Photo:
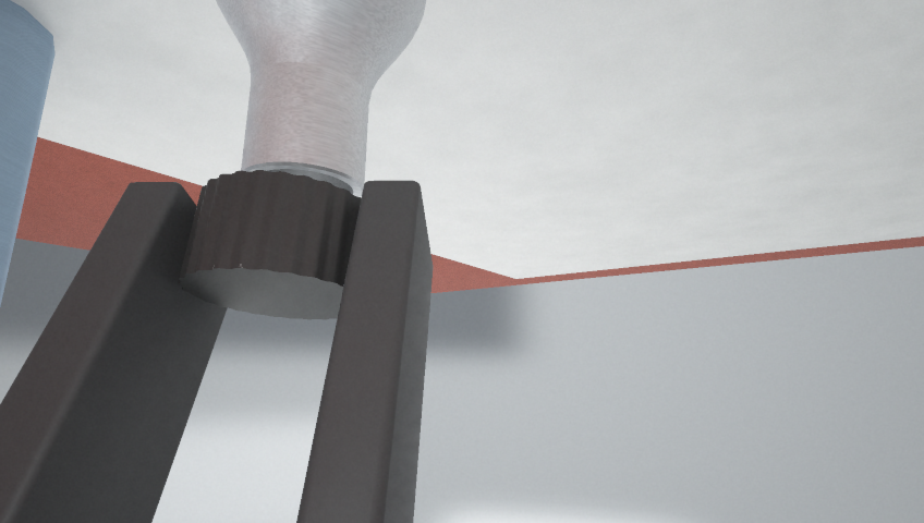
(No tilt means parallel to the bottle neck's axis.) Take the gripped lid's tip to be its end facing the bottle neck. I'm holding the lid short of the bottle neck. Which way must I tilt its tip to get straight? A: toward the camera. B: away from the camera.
A
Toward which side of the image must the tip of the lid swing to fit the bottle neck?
Left
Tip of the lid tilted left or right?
Right
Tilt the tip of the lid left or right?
Left
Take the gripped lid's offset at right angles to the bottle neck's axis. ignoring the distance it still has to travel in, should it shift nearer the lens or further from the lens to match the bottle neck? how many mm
further from the lens, 3 mm
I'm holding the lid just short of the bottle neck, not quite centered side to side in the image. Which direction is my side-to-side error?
Leftward.
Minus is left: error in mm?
-1 mm
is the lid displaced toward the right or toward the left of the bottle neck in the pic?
toward the left
